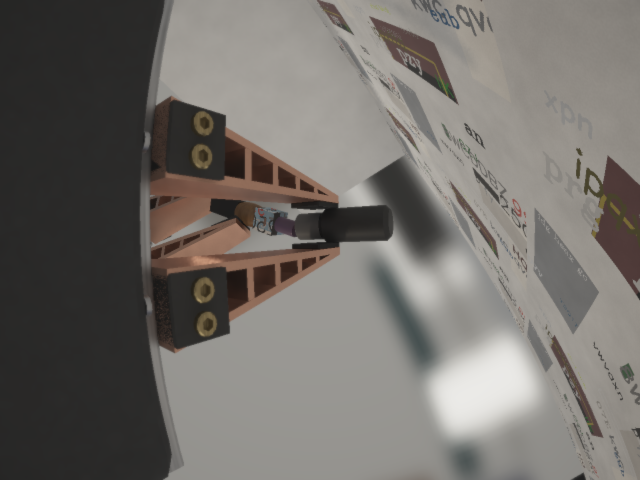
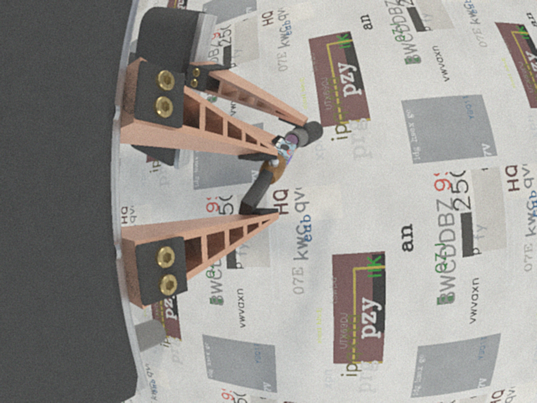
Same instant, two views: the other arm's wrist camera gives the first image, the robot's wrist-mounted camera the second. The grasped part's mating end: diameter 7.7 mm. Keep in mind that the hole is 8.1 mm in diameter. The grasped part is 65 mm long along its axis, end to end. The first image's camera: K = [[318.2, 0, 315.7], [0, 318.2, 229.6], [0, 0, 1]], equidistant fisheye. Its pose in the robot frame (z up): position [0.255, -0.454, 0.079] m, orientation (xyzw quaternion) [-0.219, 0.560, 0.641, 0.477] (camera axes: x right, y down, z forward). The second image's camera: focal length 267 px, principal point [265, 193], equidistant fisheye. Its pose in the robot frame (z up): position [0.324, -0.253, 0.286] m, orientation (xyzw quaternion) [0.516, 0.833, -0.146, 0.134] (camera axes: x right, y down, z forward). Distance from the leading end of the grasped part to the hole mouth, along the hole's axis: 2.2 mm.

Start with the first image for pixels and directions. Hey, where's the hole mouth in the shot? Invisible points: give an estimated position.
[300, 227]

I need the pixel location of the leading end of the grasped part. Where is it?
[296, 229]

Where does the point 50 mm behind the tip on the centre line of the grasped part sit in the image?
[230, 207]

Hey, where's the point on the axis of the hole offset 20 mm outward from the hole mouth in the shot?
[264, 228]

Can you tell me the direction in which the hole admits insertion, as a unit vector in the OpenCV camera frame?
[0.91, -0.04, -0.40]

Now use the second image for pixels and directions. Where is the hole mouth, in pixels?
[292, 140]

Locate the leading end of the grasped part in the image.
[292, 139]

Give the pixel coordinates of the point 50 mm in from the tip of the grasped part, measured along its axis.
[258, 189]

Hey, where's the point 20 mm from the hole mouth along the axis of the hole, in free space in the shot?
[278, 146]

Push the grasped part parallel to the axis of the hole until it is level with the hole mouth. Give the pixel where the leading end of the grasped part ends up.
[293, 138]

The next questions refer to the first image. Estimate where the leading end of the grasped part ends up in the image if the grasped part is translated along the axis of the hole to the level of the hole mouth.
[300, 229]

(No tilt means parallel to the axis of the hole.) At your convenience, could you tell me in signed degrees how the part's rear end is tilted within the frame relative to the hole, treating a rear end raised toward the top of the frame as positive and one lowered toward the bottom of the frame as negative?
+17°

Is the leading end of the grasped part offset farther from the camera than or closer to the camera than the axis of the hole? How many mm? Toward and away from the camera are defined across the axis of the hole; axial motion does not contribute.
farther, 0.5 mm

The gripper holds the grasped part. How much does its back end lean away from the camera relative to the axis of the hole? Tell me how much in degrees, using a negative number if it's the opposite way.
+10

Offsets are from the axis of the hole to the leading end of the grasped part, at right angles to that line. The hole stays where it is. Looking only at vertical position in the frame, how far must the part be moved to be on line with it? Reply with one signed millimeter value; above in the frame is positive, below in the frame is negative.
+1.2 mm

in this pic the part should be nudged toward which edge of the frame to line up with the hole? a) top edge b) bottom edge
a
